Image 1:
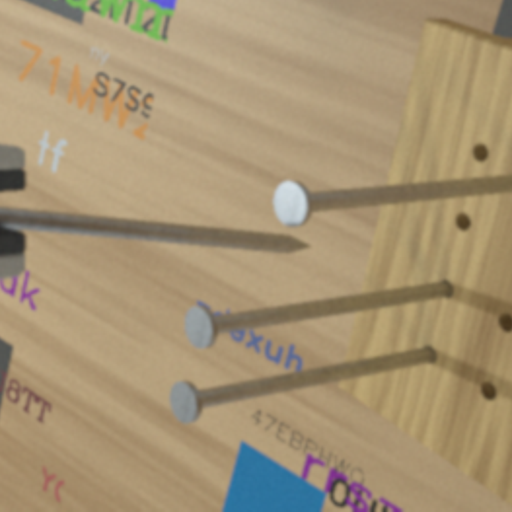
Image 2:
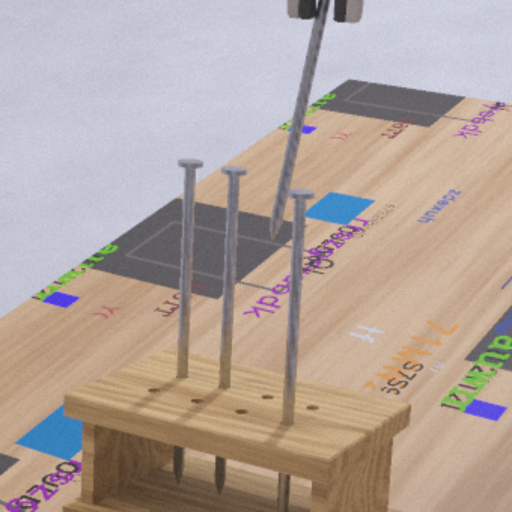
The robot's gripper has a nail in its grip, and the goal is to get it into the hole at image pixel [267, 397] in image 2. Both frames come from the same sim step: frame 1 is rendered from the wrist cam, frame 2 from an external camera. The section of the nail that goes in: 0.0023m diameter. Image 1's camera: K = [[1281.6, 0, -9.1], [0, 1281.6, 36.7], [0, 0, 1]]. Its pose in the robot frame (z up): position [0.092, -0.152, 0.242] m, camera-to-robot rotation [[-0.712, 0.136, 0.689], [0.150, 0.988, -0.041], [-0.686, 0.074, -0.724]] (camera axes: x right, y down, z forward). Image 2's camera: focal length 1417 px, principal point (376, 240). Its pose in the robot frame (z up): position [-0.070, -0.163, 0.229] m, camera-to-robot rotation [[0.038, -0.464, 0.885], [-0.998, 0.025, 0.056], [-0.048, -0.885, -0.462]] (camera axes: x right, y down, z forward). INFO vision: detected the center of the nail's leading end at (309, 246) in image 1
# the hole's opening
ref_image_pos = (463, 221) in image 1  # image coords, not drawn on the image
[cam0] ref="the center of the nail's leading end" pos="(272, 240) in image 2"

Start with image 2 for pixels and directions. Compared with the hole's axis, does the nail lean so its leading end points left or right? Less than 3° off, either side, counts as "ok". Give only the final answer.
Left
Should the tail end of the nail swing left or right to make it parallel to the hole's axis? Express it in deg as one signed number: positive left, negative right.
9
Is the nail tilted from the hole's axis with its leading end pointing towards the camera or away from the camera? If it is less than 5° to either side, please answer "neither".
neither
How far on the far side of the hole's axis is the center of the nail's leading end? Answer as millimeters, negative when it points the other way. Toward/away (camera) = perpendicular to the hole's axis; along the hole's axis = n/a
-3.9
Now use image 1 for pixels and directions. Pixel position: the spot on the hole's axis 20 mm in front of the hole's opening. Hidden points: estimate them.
(364, 233)
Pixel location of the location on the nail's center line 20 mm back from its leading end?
(181, 234)
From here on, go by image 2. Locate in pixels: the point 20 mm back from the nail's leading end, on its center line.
(293, 141)
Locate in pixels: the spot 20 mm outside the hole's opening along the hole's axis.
(272, 303)
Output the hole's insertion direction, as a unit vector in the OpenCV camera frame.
[-0.07, 0.97, 0.23]
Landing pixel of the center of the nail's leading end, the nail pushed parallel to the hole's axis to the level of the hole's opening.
(263, 403)
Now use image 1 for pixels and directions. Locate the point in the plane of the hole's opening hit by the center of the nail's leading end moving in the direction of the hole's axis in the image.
(487, 225)
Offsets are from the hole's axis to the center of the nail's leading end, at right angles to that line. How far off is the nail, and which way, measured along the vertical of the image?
0.8 mm toward the bottom
